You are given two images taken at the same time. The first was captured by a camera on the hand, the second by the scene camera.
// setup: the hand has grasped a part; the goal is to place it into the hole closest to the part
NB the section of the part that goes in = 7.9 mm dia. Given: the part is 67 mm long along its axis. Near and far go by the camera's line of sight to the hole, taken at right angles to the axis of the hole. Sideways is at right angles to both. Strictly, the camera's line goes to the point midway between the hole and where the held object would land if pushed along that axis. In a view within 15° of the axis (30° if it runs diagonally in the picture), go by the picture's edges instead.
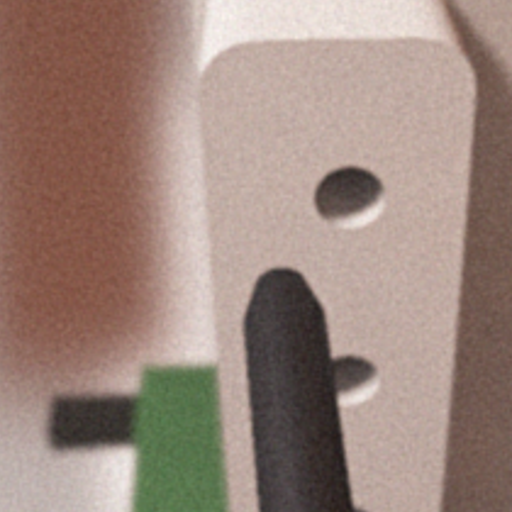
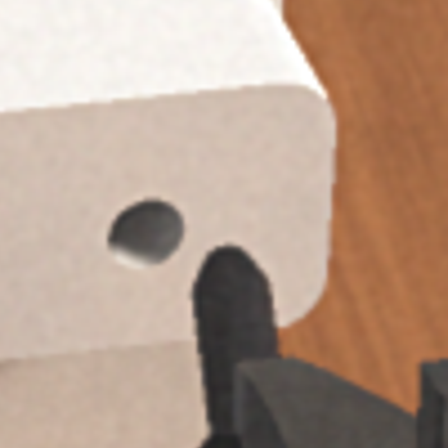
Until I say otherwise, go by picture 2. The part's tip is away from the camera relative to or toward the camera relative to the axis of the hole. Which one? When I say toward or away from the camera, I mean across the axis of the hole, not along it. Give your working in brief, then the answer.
Picture 2: tip at [227, 265], hole at [146, 233]
Picture 1: tip at [280, 285], hole at [349, 197]
Let g be the gap along the axis, d the offset away from picture 2's camera, and s the offset to the right in picture 2
s ≈ 5.7 mm
In picture 2 it looks 6.5 mm out along the axis: 0.56 g + 0.83 d - 0.01 s = 6.5
In picture 1 it looks 7.6 mm out along the axis: 0.51 g - 0.28 d - 0.82 s = 7.6
Solving: g = 20.7 mm, d = -6.1 mm
So: toward
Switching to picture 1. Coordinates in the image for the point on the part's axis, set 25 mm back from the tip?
[304, 499]
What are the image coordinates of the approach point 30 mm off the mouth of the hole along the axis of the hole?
[370, 361]
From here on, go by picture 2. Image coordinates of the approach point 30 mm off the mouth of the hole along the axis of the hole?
[224, 385]
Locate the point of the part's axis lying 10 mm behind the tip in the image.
[235, 323]
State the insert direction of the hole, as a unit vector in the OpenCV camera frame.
[-0.16, -0.54, 0.83]
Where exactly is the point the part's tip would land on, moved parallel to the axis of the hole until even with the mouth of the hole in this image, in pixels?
[173, 163]
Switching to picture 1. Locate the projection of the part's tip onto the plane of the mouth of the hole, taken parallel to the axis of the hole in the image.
[277, 180]
